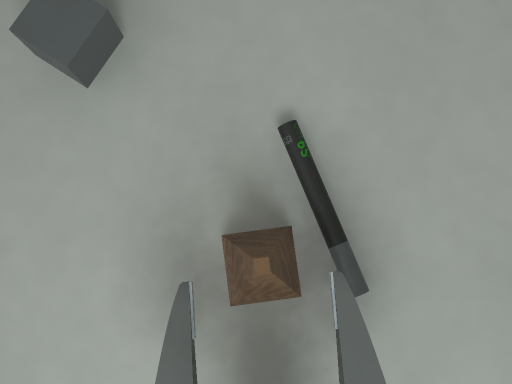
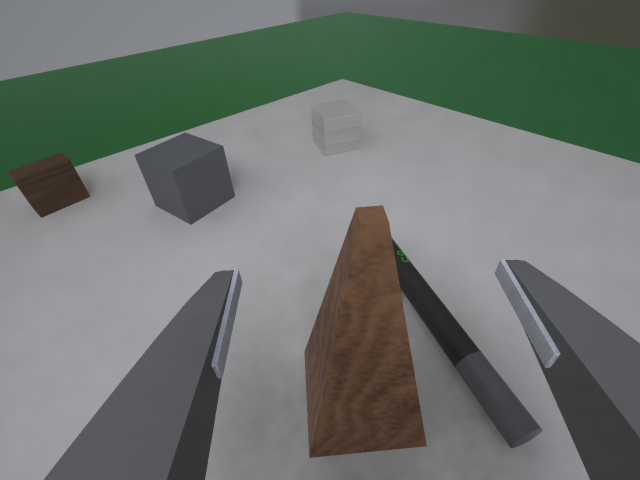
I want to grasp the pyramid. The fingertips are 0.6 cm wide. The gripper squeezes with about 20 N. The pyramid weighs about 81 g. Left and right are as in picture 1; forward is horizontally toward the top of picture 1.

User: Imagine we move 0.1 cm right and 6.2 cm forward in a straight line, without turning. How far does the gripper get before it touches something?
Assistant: All the way
